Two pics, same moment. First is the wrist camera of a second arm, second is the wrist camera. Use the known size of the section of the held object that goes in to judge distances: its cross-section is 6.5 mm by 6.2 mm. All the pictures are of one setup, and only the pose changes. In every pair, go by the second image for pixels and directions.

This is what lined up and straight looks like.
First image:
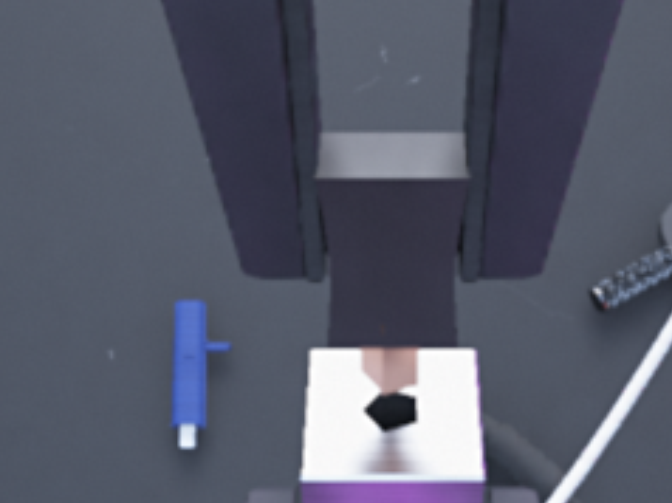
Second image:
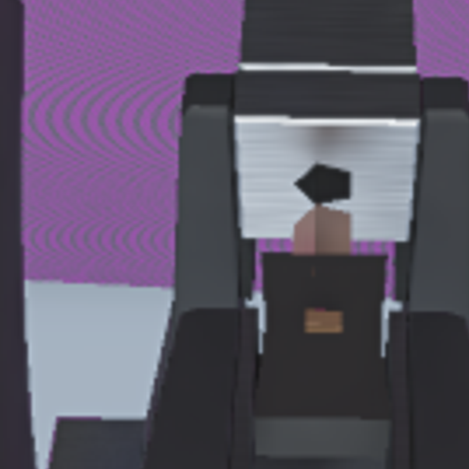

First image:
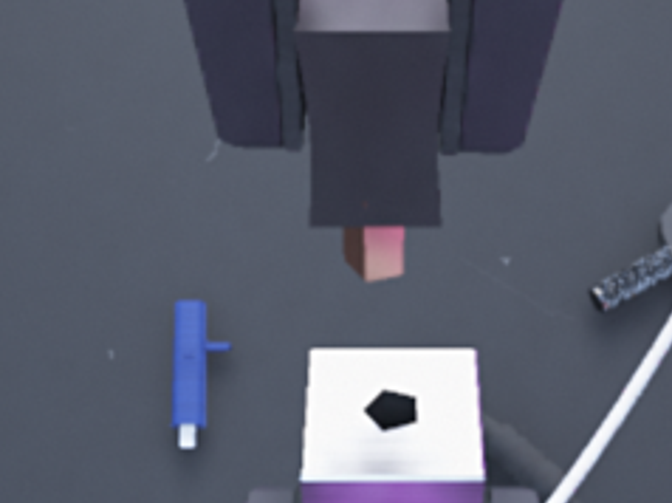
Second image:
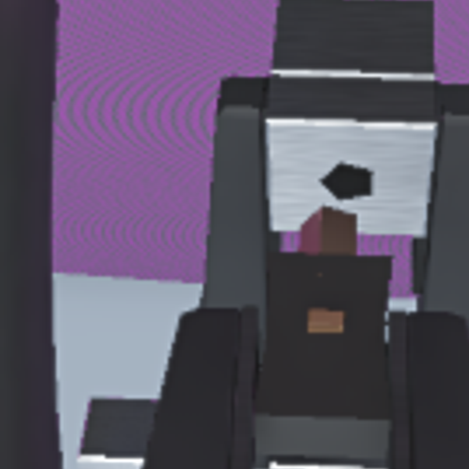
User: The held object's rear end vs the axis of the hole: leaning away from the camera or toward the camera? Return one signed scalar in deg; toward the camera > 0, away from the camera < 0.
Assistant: 1
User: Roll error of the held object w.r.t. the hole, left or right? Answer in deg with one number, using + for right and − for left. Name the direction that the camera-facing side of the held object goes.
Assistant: 0
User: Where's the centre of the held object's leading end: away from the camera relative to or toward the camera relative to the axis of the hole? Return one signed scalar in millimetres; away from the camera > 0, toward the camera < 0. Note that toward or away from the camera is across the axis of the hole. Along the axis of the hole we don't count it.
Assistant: -8
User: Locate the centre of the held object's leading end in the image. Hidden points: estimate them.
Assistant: (331, 224)
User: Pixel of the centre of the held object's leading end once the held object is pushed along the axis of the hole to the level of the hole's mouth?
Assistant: (336, 133)
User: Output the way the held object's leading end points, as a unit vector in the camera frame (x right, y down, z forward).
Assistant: [0.04, -0.76, 0.65]

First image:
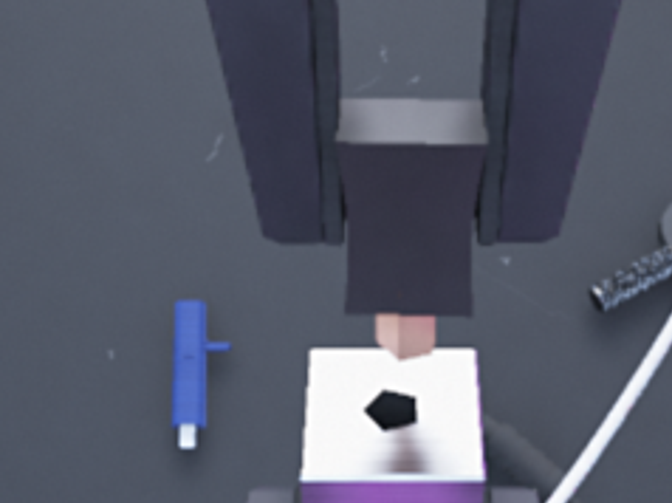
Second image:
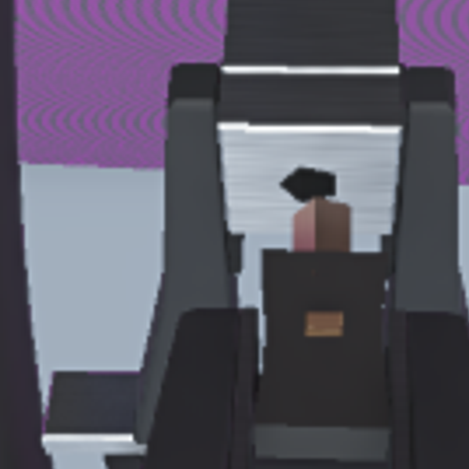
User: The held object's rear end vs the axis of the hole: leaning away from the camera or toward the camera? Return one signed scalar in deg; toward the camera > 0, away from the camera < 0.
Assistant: 0
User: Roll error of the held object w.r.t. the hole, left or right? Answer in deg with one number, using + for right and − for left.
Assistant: 2
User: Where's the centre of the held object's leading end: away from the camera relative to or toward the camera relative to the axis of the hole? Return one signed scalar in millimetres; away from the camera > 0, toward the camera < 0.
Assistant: -4
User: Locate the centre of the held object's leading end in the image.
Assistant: (324, 214)
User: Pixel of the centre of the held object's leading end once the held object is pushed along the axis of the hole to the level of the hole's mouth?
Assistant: (325, 164)
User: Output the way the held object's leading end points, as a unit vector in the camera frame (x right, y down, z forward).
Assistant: [0.01, -0.82, 0.57]
